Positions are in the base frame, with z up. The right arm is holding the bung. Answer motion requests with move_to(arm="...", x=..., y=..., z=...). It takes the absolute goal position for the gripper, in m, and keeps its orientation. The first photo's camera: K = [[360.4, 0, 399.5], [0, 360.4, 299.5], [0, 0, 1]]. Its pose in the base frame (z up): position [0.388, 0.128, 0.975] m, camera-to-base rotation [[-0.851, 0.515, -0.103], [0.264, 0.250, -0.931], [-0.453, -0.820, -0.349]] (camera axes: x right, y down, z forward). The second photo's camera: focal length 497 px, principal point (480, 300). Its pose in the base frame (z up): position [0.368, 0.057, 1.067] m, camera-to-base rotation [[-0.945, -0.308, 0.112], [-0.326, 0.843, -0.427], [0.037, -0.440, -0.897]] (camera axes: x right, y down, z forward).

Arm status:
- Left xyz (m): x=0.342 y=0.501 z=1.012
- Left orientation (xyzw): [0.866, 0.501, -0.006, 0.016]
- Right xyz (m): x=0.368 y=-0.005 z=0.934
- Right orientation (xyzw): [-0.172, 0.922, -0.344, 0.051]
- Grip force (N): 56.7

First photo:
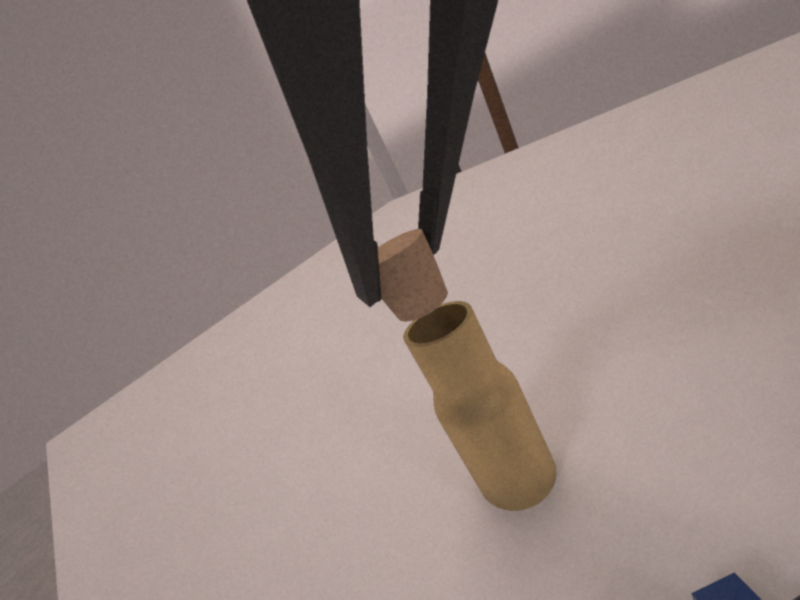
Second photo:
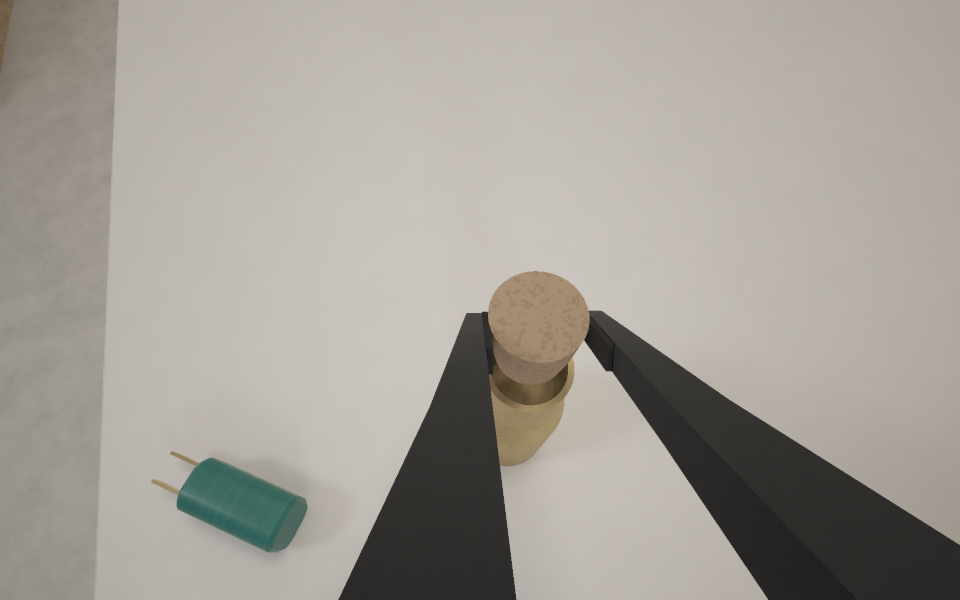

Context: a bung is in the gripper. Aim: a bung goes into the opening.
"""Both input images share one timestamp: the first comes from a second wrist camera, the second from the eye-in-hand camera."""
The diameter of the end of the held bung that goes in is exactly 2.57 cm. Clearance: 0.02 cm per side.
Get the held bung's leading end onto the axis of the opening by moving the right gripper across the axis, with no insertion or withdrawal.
move_to(arm="right", x=0.367, y=-0.003, z=0.934)
